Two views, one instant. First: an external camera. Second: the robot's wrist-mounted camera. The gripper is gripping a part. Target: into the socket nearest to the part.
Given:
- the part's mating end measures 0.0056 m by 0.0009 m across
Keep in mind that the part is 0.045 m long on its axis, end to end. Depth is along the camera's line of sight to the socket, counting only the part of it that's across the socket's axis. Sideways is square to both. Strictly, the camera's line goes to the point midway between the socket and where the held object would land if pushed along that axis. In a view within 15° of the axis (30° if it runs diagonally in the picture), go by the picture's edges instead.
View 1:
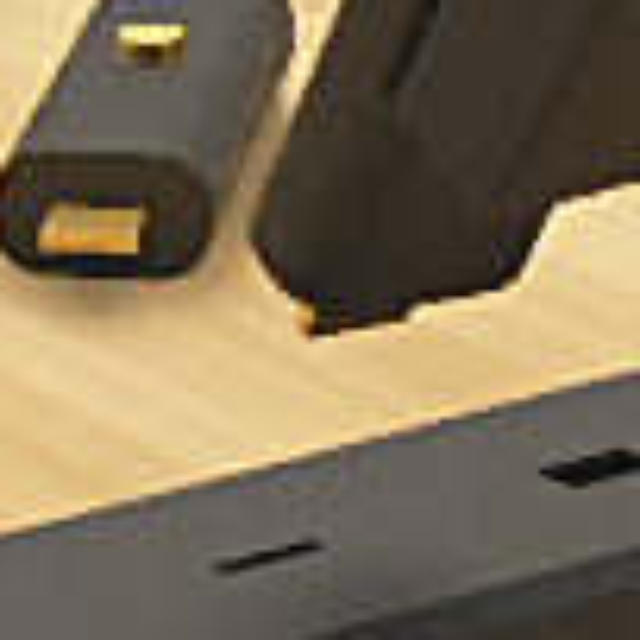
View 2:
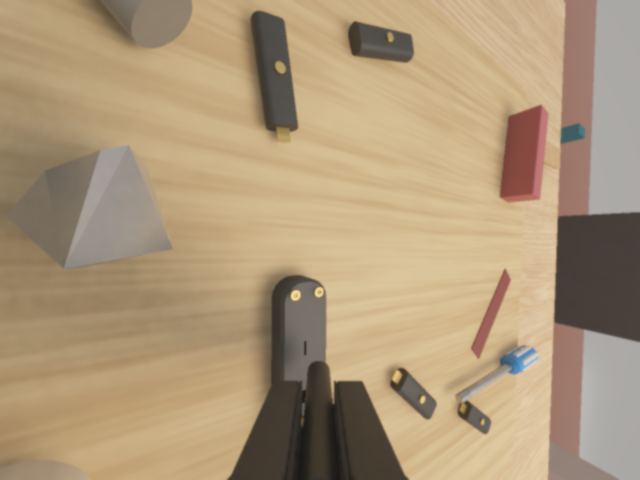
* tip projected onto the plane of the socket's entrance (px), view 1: (348, 537)
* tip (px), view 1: (350, 324)
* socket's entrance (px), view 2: (305, 348)
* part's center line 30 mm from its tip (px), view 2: (318, 443)
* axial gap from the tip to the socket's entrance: 10.2 mm

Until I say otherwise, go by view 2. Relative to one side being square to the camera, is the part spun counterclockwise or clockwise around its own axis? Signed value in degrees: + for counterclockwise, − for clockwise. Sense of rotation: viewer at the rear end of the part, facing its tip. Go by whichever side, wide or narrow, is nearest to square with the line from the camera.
-5
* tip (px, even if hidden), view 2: (318, 371)
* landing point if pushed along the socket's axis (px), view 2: (304, 359)
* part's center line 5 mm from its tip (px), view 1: (384, 247)
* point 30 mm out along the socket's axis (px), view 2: (354, 391)
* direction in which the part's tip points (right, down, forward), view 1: [-0.23, 0.65, 0.72]

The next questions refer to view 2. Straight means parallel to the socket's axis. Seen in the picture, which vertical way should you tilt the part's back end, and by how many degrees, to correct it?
Up, 21°

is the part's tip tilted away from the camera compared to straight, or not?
yes

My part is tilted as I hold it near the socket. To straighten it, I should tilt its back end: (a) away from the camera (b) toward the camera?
a
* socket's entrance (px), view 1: (269, 557)
